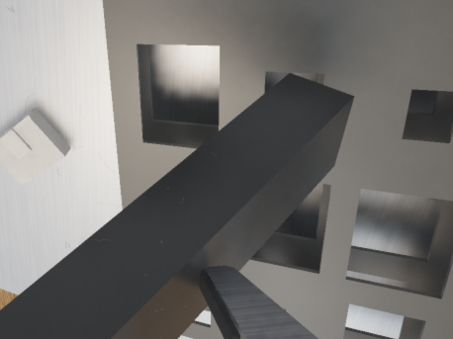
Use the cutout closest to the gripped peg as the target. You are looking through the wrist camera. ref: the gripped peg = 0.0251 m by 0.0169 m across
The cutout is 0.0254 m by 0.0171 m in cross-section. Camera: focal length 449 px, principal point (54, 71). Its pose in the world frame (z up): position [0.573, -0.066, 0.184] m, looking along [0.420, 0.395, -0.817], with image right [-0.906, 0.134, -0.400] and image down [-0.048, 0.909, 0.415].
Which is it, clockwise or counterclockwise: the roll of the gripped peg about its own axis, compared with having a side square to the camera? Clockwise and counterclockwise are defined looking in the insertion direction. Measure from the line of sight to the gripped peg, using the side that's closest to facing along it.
counterclockwise
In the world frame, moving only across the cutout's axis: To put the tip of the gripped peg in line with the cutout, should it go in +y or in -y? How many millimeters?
+y, 9.0 mm
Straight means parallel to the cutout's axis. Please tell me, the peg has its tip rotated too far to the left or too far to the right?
Too far to the right.
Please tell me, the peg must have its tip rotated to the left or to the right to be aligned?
To the left.
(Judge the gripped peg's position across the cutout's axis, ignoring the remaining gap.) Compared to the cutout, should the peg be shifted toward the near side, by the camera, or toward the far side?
Toward the far side, 8.3 mm.
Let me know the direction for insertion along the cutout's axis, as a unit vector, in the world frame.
[0.00, 0.00, -1.00]
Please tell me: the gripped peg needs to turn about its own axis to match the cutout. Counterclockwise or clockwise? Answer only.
counterclockwise
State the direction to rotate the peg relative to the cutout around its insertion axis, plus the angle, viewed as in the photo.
counterclockwise, 6°
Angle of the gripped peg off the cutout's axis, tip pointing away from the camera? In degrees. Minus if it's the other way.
-2
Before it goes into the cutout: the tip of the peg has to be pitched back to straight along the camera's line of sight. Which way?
Away from the lens
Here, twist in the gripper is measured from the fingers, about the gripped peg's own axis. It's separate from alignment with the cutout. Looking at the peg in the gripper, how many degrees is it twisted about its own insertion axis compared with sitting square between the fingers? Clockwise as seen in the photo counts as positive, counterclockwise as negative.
-2°
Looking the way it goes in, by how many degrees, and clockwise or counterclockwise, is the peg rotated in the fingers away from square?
It's rotated 2° counterclockwise away from square.
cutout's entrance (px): (291, 106)
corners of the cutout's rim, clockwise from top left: (265, 71), (324, 74), (316, 140), (261, 135)
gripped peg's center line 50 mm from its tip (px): (204, 222)
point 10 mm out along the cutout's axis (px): (292, 121)
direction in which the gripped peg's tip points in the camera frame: [0.77, -0.43, 0.47]
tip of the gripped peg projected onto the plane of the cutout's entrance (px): (307, 83)
